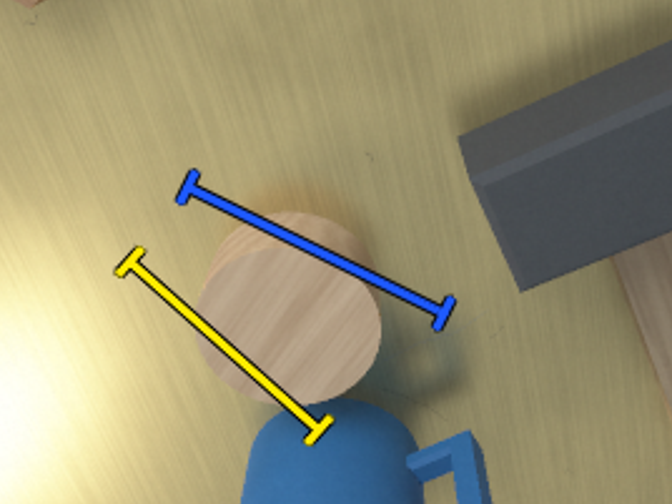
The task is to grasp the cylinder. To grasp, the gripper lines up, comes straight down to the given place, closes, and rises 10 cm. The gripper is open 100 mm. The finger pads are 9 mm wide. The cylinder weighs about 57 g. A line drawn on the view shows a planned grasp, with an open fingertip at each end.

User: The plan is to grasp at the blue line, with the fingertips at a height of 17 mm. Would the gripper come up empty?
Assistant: Yes
